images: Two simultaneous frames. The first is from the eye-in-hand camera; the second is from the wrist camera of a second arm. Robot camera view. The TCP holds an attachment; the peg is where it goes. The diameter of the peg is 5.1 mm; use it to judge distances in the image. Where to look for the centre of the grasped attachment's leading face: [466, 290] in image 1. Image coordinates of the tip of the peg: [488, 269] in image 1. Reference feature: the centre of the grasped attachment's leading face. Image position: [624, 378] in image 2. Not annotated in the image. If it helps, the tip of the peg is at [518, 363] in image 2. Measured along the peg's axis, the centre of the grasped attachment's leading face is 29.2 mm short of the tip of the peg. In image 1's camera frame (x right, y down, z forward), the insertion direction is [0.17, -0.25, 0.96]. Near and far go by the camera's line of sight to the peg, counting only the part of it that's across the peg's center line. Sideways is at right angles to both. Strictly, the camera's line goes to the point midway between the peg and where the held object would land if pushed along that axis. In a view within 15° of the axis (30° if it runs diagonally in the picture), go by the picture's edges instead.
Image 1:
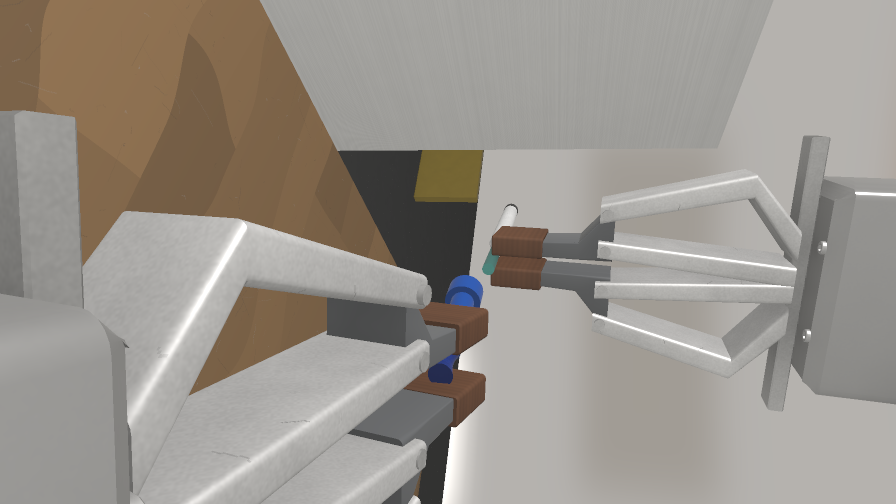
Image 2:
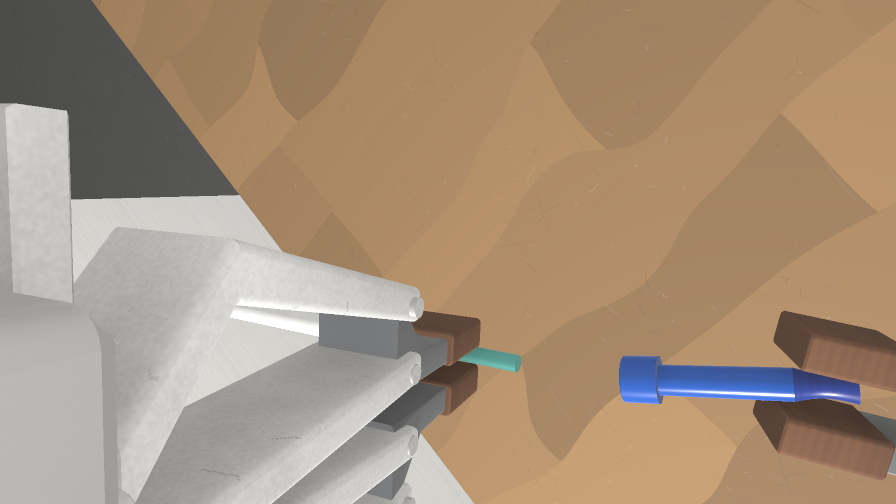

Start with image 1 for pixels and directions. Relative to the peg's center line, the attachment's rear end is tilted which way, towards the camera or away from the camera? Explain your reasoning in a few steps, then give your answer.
If it were straight, the attachment would be seen about 20° from end-on
It's seen about 29° from end-on
Its rear end leans 29 - 20 = 9° away from the camera, so its leading end points towards the camera
Answer: away
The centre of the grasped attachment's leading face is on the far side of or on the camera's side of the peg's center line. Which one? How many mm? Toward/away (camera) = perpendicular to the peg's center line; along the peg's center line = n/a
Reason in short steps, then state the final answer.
Image 1: leading end at [466, 290], peg at [488, 269]
Image 2: leading end at [624, 378], peg at [518, 363]
Let g be the gap along the axis, d the offset away from image 1's camera, and s the offset to the right in image 1
s ≈ -4.6 mm
In image 1 it looks 10.1 mm out along the axis: 0.29 g + 0.96 d + 0.03 s = 10.1
In image 2 it looks 29.0 mm out along the axis: 0.94 g + 0.02 d - 0.34 s = 29.0
Solving: g = 29.1 mm, d = 1.9 mm
Answer: 1.9 mm to the far side
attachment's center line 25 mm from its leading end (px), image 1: [455, 325]
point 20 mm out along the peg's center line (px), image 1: [482, 283]
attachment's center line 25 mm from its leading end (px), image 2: [724, 382]
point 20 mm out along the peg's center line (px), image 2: [586, 377]
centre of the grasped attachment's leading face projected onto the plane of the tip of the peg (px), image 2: [524, 359]
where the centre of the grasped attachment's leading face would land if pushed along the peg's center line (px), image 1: [476, 268]
